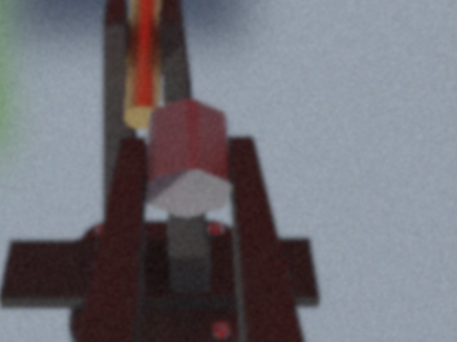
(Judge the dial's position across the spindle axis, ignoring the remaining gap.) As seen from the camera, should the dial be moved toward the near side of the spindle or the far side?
far
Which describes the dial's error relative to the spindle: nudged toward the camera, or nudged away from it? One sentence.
It's nudged toward the camera.
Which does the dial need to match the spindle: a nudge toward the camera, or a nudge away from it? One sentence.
It needs a nudge away from the camera.
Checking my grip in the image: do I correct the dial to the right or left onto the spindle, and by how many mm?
Left, 8.7 mm
